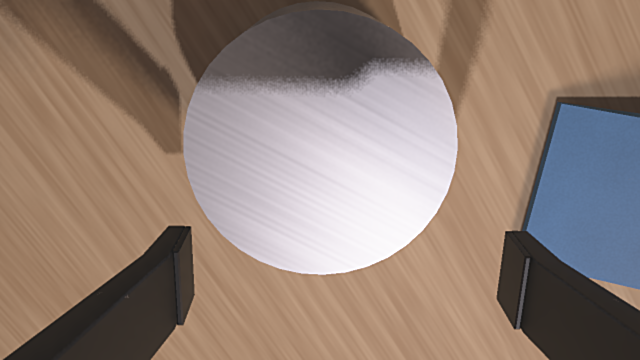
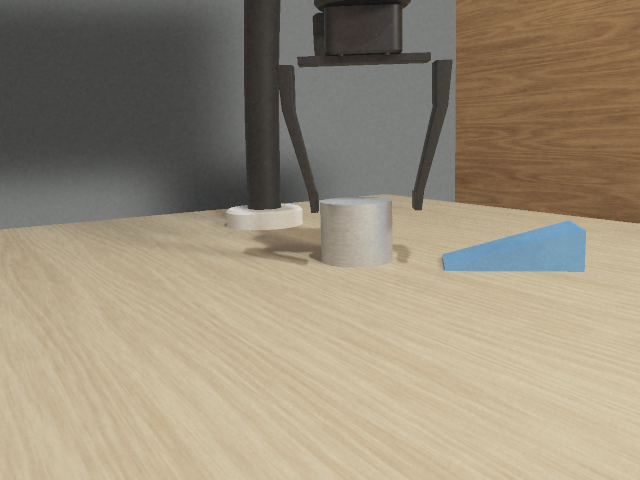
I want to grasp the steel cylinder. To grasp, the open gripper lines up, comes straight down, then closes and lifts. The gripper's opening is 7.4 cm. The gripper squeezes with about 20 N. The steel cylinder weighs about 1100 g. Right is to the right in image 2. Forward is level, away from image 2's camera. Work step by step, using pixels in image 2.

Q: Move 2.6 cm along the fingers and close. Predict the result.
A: Open fingertips: (319, 243) and (413, 241)
Their height above the table: 2.0 cm
Way in: clear.
The fingers overlap it by 3.1 cm from their tips.
They only catch its edge, so the first finger pushes it aside.
Answer: A finger catches its edge, and pushes it aside.
